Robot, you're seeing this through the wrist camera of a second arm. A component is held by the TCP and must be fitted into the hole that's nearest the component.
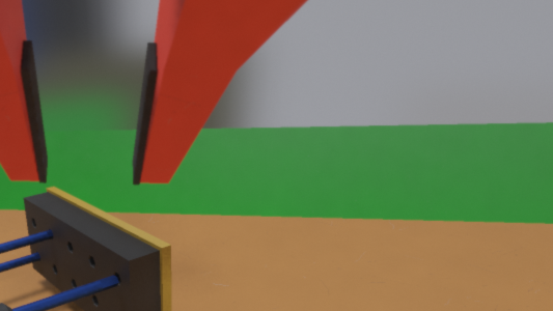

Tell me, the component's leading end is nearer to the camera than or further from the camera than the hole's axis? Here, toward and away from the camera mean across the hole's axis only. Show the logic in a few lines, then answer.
Tip at [116, 280], hole at [117, 278]
Gap along the axis ≈ 1.8 mm
Pushed straight in, it lands at [119, 279]
Its miss has a component of 1.6 px nearer to the camera
Scale that way ≈ 0.92 px/mm
Offset = 1.6 / 0.92 = 1.7 mm
Answer: nearer
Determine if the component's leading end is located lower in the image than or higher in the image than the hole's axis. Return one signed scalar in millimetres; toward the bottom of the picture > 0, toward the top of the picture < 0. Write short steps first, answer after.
Tip at [116, 280], hole at [117, 278]
Gap along the axis ≈ 1.8 mm
Pushed straight in, it lands at [119, 279]
Its miss has a component of 1.7 px toward the bottom of the picture
Scale that way ≈ 1.98 px/mm
Offset = 1.7 / 1.98 = 0.9 mm
Answer: +0.9
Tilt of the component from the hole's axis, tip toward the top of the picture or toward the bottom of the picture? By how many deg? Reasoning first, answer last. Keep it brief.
Tip at [116, 280]
30 mm back along its center line: [64, 297]
If it were straight, that would be at [63, 299]
The difference has a component of 0.7 px toward the top of the picture
At about 2.1 px/mm, that's 0.7 / 2.1 = 0.3 mm
Its tail end leans asin(0.3 / 30) = 1° that way, so its tip points toward the bottom of the picture
Answer: down, 1°
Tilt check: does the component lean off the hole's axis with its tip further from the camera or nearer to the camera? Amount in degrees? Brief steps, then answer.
Tip at [116, 280]
30 mm back along its center line: [64, 297]
If it were straight, that would be at [63, 299]
The difference has a component of 1.3 px nearer to the camera
At about 0.77 px/mm, that's 1.3 / 0.77 = 1.7 mm
Its tail end leans asin(1.7 / 30) = 3° that way, so its tip points further from the camera
Answer: further, 3°
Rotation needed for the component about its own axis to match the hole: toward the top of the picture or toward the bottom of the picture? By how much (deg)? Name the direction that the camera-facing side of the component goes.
Unclear from this view: probably between 8° up and 34° down. I'd look again from closer, or from another side.
